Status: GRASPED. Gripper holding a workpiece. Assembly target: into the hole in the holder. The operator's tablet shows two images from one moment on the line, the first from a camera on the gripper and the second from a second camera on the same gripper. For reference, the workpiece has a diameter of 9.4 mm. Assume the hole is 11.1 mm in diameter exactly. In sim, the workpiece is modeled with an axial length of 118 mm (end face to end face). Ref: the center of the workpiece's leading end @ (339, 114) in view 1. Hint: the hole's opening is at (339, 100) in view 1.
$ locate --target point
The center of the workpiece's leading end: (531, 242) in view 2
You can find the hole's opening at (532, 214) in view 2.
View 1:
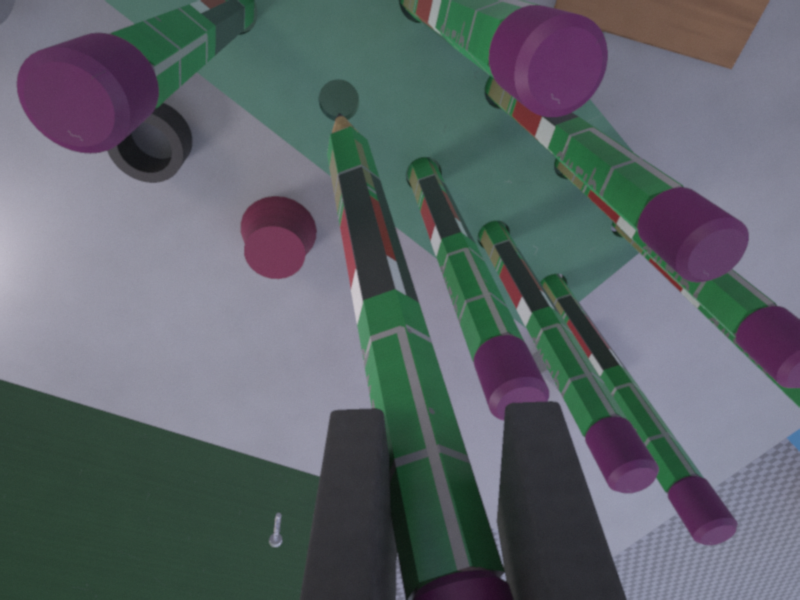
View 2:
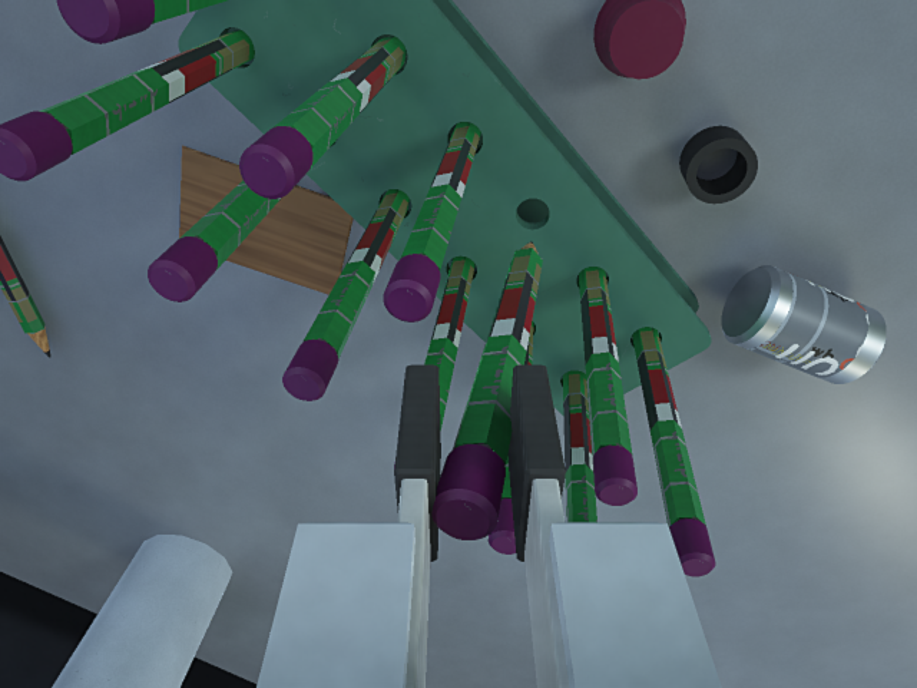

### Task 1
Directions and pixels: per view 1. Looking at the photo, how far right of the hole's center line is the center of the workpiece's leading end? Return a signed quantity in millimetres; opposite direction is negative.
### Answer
-0.1

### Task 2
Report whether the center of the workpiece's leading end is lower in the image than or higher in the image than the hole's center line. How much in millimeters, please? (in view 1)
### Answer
higher, 1.1 mm

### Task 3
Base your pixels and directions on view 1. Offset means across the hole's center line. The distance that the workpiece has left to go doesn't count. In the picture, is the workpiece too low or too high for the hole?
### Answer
It's too high in the picture.

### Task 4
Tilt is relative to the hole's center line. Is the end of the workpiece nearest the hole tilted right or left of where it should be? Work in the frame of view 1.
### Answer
left

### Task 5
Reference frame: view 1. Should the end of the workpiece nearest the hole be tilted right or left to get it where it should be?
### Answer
right

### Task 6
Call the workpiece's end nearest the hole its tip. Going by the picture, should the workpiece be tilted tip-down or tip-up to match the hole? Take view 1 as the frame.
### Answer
tip-down

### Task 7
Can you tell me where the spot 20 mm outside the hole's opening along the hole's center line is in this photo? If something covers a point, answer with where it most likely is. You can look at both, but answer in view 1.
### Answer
(340, 120)

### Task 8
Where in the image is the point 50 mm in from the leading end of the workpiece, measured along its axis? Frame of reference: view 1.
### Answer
(368, 231)

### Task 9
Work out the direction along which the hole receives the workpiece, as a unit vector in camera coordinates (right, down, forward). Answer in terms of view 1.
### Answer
[-0.11, -0.56, 0.82]

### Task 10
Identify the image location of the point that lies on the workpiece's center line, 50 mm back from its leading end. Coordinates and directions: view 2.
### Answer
(514, 311)

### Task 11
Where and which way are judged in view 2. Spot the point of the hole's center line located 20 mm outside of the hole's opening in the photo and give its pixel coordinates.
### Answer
(531, 241)

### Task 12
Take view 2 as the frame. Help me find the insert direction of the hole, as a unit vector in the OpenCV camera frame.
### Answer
[0.12, -0.59, 0.80]

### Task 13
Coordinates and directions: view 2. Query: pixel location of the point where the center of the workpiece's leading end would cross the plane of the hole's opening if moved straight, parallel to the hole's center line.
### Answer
(532, 217)

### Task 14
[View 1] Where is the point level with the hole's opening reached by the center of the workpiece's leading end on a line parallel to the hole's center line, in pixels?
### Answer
(338, 96)

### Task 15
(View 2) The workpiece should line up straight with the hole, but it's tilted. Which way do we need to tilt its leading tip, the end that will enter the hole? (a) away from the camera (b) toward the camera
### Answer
b
